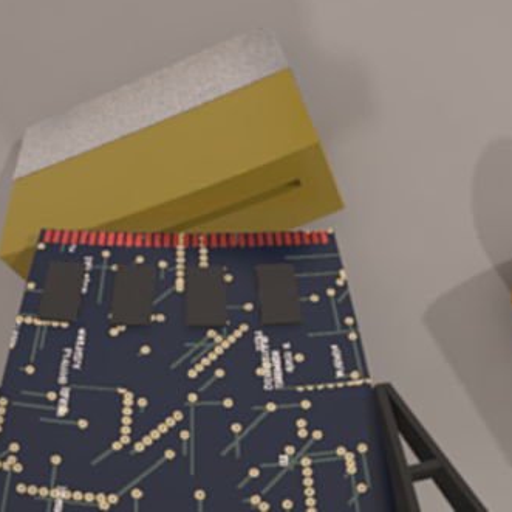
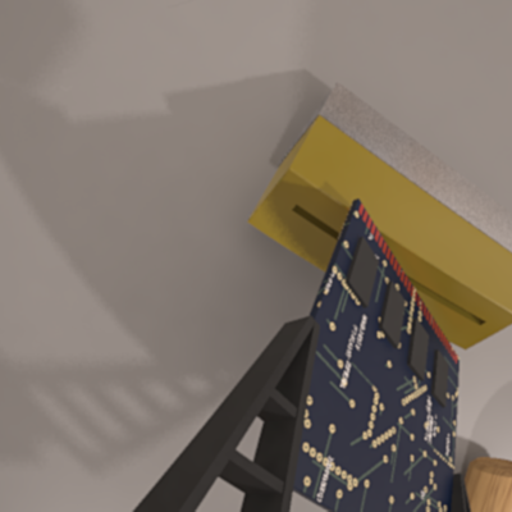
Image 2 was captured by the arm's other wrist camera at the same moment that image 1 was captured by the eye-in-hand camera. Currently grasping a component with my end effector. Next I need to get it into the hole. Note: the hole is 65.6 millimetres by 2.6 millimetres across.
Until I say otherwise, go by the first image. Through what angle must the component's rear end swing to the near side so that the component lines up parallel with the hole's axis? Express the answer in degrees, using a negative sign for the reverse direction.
-1
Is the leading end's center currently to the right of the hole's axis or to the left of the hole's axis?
right
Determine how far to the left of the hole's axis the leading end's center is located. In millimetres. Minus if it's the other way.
-6
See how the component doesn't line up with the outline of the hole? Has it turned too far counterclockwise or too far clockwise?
clockwise
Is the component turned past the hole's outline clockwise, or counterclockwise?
clockwise
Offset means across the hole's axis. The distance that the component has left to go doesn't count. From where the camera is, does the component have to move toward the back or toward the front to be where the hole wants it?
back
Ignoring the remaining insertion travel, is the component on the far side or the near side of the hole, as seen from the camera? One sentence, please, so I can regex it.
It is on the near side.
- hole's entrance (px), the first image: [161, 234]
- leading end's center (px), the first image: [187, 234]
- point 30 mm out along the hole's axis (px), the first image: [168, 352]
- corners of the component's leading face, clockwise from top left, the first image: [46, 228], [328, 228], [326, 233], [47, 232]
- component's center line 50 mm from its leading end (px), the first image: [185, 459]
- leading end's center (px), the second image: [414, 292]
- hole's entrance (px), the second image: [397, 273]
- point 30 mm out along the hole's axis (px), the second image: [382, 371]
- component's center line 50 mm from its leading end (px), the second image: [387, 466]
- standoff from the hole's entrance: 3 mm
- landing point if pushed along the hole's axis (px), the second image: [415, 284]
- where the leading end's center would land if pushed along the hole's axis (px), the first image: [186, 225]
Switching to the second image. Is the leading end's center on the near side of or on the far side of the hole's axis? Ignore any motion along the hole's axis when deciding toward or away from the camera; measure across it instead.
far side
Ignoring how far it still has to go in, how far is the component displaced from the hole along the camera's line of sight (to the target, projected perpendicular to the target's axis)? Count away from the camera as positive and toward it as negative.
+4 mm
